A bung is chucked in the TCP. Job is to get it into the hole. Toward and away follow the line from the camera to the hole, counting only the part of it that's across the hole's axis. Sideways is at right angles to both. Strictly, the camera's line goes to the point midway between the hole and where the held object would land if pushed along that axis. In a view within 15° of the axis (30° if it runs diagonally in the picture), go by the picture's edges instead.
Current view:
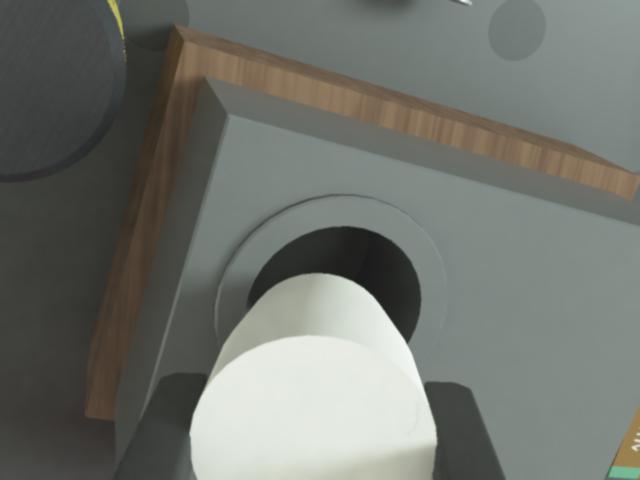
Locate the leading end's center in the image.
(317, 341)

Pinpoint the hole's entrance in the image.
(335, 311)

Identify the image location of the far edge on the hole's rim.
(370, 378)

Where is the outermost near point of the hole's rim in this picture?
(296, 238)

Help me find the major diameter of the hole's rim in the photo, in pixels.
182 px

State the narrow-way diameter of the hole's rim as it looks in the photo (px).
158 px

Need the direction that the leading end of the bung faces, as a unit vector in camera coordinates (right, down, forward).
[0.02, -0.31, 0.95]

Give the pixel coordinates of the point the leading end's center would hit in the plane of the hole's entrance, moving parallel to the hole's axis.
(313, 333)

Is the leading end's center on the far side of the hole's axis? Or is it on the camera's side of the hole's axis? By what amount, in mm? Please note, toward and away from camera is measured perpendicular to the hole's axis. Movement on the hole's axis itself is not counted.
Far side, 1.5 mm

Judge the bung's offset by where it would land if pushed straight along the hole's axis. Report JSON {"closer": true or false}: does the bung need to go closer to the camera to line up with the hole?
{"closer": true}

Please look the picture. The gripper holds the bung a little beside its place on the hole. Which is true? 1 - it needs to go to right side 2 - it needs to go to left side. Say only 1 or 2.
1

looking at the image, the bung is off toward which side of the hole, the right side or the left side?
the left side

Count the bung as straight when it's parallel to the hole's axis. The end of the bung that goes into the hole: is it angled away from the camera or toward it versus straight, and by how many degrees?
Away from the camera, 9°

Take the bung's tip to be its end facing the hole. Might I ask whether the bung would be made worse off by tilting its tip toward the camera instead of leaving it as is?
No

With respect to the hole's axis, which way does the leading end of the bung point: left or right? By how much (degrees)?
Right, 12°

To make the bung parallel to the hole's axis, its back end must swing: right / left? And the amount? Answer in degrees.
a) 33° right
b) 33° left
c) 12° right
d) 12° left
c
